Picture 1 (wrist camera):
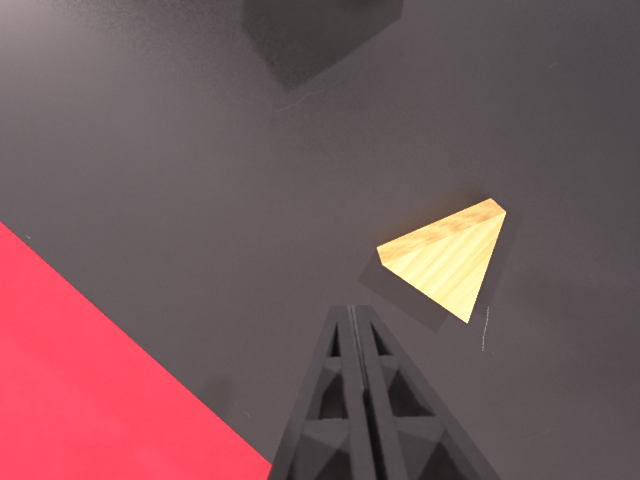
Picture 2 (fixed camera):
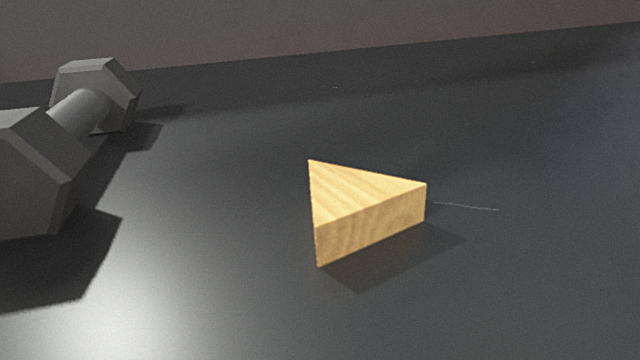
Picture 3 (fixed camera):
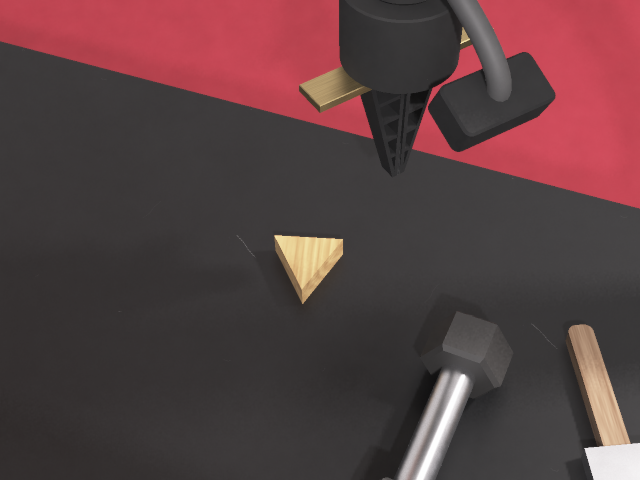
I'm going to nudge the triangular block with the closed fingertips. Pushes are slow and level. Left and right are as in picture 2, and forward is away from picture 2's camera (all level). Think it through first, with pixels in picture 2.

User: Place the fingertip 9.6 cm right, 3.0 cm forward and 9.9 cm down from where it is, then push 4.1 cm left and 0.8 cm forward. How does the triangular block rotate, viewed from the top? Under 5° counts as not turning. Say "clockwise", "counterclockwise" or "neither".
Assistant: Center of mass: (349, 205)
Path: (471, 217) to (366, 211)
The line of the push goes through the center of mass.
The fingertip meets that side 47° from head-on, so it slides along it, and the force ends up right of the center of mass.
That turns it counterclockwise.
Answer: counterclockwise
